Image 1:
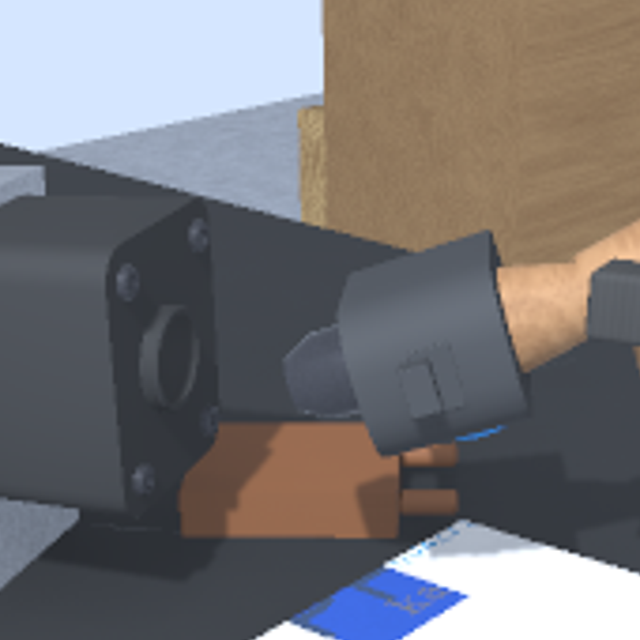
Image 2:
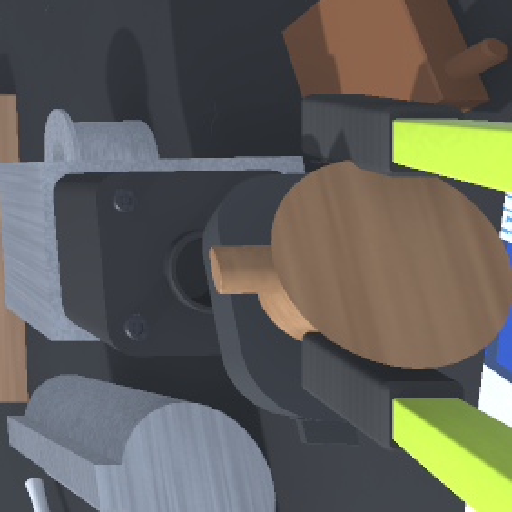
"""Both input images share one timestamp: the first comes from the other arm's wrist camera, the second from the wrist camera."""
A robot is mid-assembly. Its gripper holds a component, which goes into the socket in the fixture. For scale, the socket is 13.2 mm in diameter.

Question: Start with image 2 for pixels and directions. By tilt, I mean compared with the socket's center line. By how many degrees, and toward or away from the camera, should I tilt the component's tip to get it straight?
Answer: 20 degrees, toward the camera.
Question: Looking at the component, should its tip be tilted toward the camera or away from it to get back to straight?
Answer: toward
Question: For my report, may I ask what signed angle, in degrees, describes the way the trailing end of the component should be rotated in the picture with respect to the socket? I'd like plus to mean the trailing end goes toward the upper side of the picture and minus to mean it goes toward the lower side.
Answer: -8°
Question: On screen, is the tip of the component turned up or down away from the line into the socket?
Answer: down
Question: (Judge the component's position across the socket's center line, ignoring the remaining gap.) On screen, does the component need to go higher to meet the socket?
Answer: Yes
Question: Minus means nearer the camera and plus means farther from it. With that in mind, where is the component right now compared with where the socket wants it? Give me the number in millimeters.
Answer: +2 mm
